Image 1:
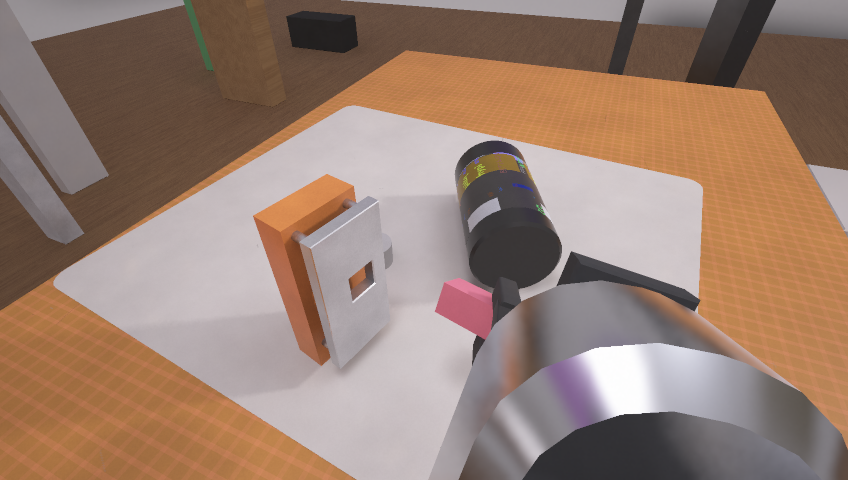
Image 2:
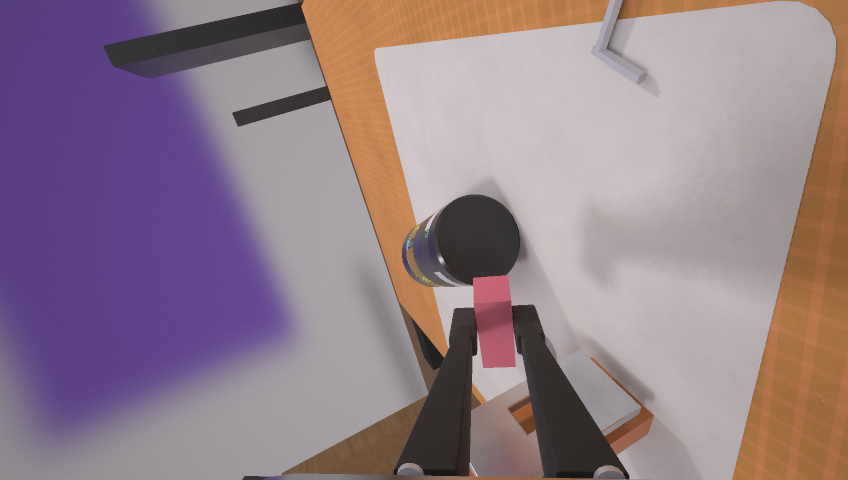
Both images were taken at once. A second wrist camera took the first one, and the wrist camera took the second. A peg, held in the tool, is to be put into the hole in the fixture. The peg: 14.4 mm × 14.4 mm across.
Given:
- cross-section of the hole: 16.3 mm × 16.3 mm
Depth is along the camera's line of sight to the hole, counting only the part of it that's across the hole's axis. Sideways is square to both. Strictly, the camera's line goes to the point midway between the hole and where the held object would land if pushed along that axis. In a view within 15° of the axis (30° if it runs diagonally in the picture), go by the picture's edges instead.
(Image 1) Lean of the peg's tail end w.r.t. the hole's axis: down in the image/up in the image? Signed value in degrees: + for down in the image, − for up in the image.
-1

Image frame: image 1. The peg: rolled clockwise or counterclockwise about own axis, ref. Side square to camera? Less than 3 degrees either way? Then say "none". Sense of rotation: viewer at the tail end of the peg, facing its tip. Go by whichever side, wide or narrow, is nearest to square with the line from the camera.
Counterclockwise

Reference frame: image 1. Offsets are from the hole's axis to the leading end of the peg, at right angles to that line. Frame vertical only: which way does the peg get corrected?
Toward the bottom

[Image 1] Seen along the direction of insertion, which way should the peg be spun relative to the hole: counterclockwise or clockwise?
It should be spun counterclockwise.

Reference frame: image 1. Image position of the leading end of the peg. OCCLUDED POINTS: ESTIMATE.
[447, 294]

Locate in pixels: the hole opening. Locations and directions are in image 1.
[362, 281]

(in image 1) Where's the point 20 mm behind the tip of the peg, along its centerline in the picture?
[485, 314]

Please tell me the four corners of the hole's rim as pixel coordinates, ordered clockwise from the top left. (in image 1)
[349, 279], [372, 260], [375, 283], [353, 301]

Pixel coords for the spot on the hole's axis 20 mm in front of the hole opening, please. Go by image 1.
[393, 299]

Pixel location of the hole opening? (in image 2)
[530, 412]

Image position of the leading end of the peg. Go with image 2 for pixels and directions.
[498, 354]

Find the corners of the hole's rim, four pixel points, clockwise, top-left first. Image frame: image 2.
[508, 407], [533, 393], [554, 418], [527, 434]

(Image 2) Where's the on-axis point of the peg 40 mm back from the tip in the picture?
[491, 292]

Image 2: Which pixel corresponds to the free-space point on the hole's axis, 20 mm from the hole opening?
[530, 390]

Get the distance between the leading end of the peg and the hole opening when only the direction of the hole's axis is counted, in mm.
44.6 mm

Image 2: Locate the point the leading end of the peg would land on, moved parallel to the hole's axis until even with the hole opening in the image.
[502, 407]

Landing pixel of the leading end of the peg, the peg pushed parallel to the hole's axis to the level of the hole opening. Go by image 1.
[374, 255]
